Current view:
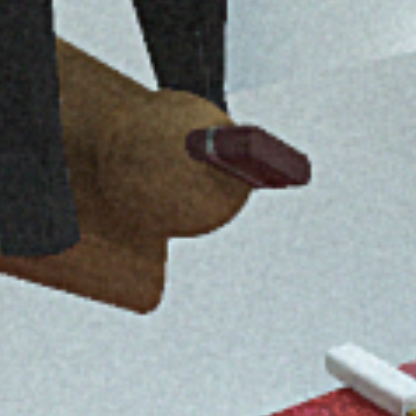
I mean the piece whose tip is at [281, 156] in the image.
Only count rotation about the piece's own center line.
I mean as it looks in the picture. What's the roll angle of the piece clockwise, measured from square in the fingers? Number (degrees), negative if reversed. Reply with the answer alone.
30
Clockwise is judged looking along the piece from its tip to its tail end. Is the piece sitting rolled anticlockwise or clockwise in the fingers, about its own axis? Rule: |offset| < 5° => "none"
Clockwise
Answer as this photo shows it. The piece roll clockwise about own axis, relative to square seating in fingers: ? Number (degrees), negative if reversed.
30
